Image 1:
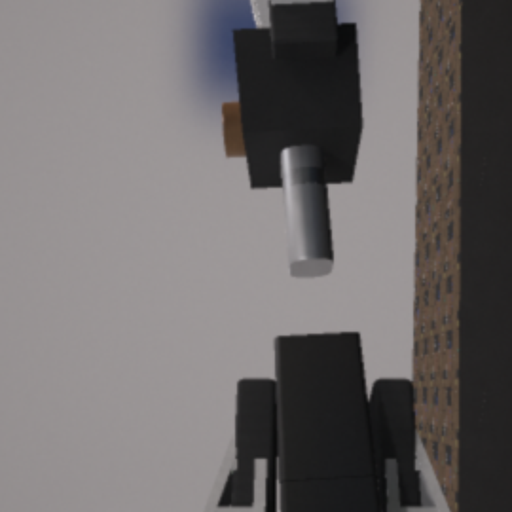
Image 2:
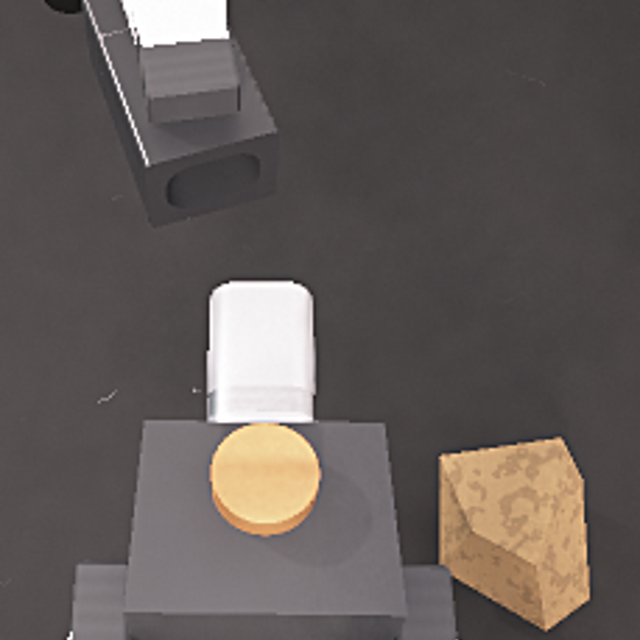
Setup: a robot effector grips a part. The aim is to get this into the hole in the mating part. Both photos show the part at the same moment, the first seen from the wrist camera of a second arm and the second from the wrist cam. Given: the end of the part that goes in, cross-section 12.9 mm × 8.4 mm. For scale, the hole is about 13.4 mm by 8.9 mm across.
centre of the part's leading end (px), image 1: (311, 268)
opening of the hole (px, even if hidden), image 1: (317, 361)
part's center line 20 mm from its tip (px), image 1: (303, 170)
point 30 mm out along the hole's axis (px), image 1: (306, 224)
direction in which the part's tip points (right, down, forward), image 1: [0.07, 0.94, -0.32]
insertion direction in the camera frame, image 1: [0.06, 0.79, -0.62]
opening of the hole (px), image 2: (213, 181)
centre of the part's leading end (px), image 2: (261, 299)
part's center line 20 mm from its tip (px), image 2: (261, 443)
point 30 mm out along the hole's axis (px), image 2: (290, 368)
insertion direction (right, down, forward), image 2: [-0.32, -0.84, 0.44]
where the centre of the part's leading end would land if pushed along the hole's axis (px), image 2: (213, 182)
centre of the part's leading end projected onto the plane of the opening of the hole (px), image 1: (318, 361)

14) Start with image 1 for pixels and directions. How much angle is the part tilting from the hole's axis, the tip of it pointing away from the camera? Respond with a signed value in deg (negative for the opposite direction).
19

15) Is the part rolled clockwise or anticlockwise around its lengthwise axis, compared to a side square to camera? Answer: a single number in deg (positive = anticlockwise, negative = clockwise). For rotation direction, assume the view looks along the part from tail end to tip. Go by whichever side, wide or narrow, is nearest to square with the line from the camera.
2

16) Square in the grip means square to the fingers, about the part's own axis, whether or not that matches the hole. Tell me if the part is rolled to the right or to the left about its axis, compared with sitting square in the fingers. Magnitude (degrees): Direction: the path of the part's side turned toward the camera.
0°

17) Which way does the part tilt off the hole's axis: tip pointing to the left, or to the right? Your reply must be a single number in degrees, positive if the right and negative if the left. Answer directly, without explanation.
0
